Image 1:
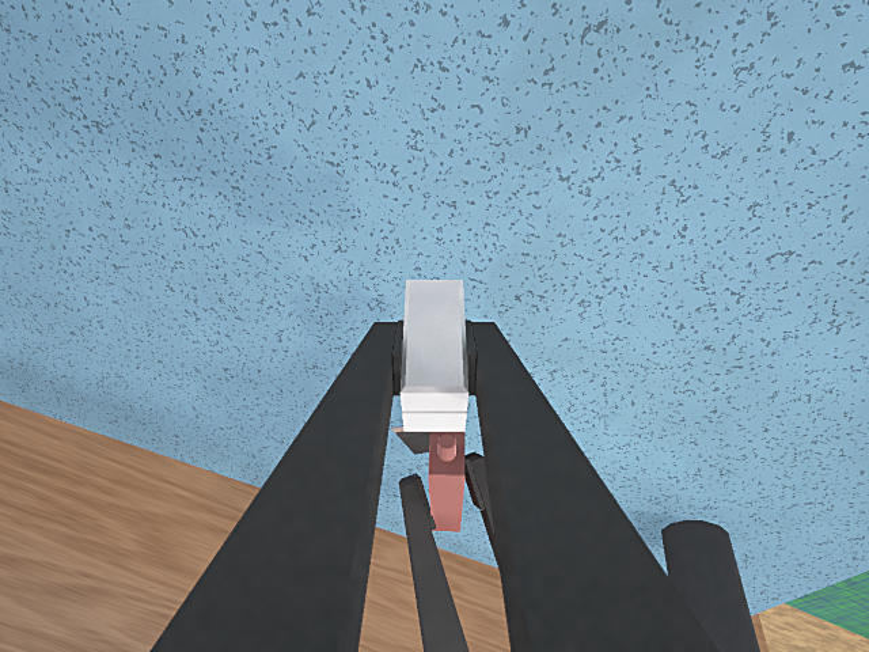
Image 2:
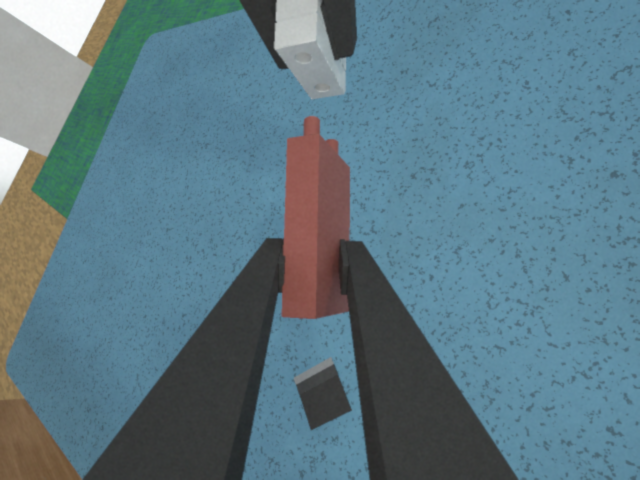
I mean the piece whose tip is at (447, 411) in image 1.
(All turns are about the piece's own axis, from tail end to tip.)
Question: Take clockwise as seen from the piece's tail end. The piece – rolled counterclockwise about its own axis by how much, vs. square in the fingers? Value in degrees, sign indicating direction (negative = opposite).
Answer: 23
